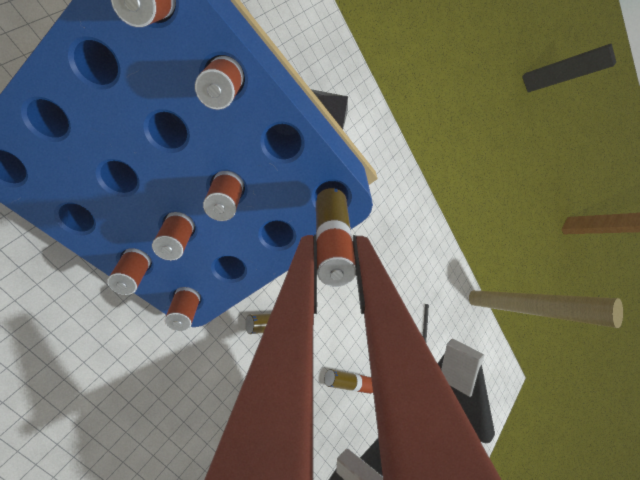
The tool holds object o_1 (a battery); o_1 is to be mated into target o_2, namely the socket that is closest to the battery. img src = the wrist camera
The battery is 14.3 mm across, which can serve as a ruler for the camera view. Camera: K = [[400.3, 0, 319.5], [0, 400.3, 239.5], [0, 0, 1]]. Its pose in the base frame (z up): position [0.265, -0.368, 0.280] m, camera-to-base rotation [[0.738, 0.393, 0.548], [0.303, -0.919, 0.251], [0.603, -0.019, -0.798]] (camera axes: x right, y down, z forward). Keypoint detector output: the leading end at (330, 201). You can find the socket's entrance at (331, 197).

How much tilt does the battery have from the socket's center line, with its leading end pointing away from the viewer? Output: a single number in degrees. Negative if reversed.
-1
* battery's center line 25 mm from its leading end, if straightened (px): (333, 231)
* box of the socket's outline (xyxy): [314, 182, 348, 212]
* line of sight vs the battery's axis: 31°

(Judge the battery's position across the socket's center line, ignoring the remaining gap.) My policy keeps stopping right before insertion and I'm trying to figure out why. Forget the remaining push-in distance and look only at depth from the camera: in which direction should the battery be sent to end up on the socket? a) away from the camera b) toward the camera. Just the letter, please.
a
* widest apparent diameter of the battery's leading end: 31 px
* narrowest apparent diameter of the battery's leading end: 26 px
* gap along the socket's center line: 9.3 mm
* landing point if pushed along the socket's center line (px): (330, 191)
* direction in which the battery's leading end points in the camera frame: [-0.02, -0.60, 0.80]

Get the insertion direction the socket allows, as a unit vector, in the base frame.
[0.21, 0.73, -0.65]
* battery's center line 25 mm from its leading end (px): (333, 233)

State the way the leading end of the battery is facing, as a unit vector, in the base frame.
[0.19, 0.74, -0.64]

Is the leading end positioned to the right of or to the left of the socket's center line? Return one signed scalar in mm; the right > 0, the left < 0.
-0.5
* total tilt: 1°
